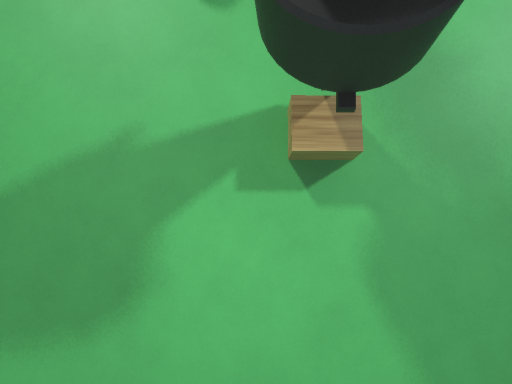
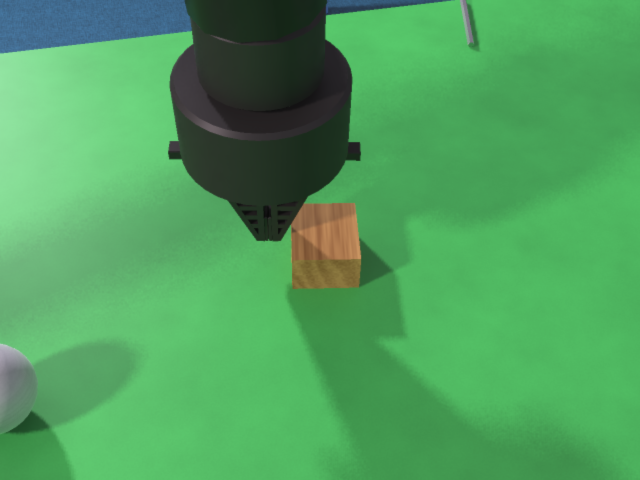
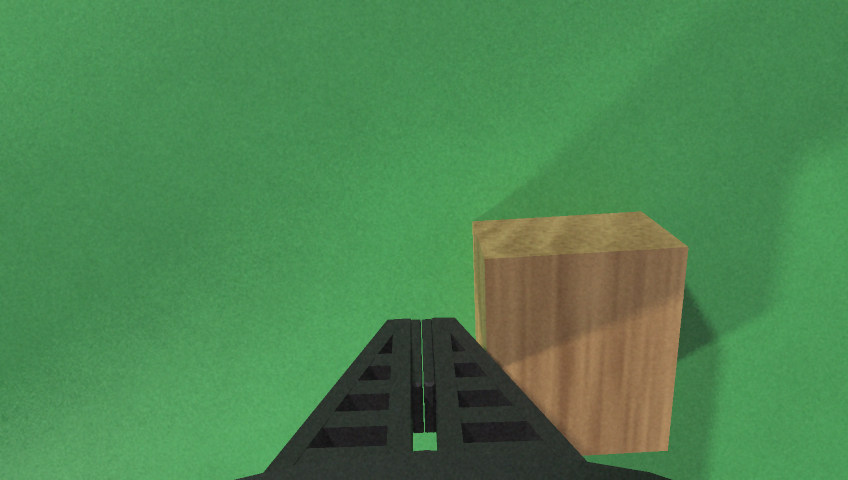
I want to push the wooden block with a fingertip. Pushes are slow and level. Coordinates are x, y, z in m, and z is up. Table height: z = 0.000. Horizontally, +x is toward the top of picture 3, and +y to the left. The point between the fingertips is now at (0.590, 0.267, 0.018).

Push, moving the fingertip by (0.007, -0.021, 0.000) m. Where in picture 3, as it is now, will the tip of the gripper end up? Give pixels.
(524, 311)

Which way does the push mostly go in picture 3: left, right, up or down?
right

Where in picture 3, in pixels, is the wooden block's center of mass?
(567, 332)

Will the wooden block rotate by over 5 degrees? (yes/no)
yes

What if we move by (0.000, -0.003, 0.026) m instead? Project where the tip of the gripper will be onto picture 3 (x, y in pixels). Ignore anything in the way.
(445, 422)

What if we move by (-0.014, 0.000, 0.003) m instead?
(422, 408)

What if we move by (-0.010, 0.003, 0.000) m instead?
(408, 383)

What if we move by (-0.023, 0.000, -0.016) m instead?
(420, 390)

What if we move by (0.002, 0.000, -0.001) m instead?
(421, 330)
